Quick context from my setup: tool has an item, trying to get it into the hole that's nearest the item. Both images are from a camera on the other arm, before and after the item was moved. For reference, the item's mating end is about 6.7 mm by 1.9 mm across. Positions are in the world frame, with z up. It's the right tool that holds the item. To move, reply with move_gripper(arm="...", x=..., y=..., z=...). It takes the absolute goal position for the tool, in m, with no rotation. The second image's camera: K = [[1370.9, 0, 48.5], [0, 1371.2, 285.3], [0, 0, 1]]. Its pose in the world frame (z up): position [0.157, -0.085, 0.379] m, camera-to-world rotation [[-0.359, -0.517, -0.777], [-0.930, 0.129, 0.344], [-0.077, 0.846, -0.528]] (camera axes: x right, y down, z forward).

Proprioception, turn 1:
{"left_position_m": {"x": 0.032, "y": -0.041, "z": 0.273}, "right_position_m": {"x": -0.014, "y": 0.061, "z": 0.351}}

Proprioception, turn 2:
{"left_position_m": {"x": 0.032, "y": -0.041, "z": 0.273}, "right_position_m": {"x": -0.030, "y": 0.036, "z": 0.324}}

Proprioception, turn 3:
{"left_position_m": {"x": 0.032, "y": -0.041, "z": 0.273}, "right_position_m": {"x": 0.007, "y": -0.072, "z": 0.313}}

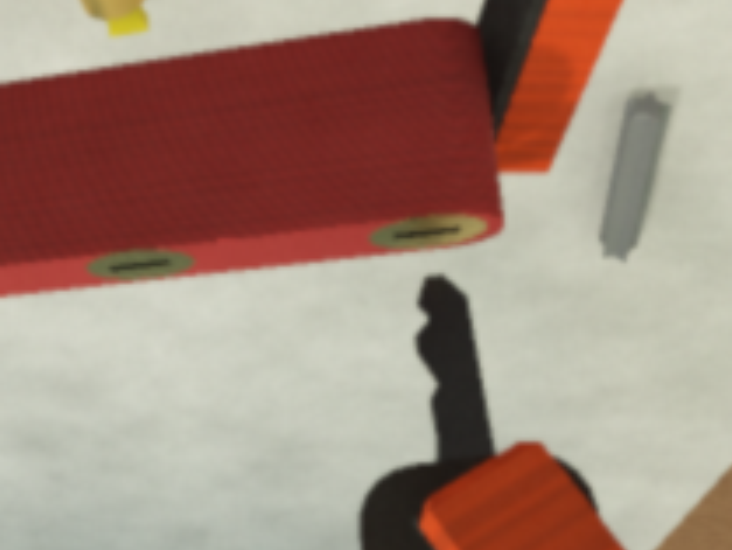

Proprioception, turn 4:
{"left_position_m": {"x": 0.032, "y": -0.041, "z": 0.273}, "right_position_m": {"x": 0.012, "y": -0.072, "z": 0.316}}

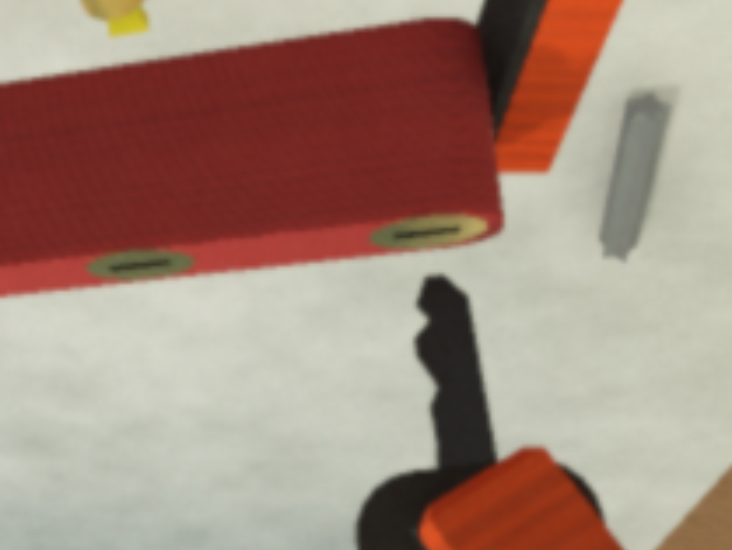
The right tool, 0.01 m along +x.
move_gripper(arm="right", x=0.022, y=-0.072, z=0.316)
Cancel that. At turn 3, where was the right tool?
{"x": 0.007, "y": -0.072, "z": 0.313}
